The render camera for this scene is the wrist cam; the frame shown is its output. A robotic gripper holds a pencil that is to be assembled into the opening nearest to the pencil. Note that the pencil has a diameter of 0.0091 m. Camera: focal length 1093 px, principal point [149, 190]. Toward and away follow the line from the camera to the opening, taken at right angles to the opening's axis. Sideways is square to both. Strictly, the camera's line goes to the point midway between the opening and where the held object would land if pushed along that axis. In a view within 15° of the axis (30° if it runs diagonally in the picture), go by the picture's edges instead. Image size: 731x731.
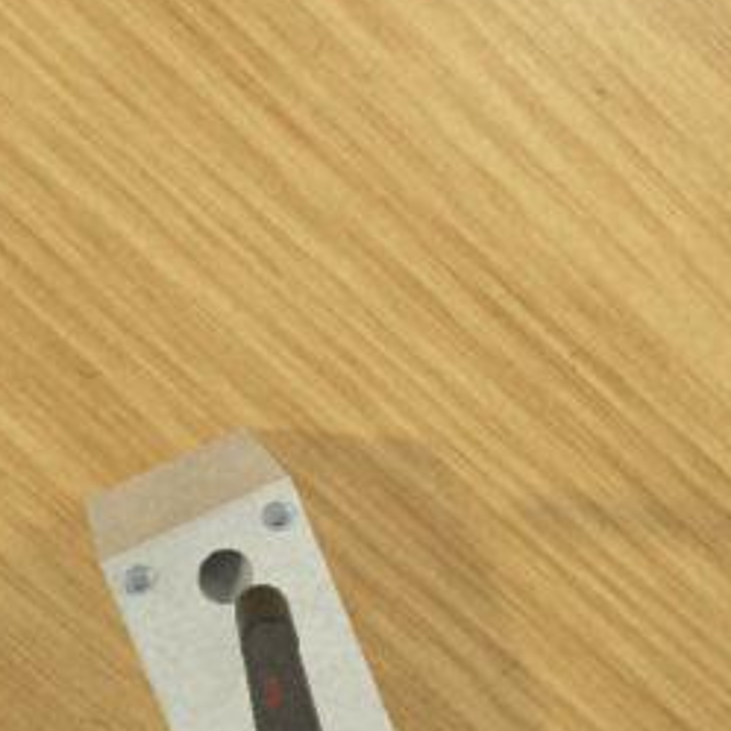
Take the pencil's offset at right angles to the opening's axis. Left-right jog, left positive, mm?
2.8 mm

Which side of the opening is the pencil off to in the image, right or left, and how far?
Right, 2.8 mm

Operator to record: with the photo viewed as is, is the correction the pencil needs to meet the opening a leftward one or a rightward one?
Leftward

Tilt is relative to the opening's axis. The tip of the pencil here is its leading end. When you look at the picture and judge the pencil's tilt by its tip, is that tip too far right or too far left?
The tip is too far right.

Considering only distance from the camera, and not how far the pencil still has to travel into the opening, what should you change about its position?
Move it farther from the camera

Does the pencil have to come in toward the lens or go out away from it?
out

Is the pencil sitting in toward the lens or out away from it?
in
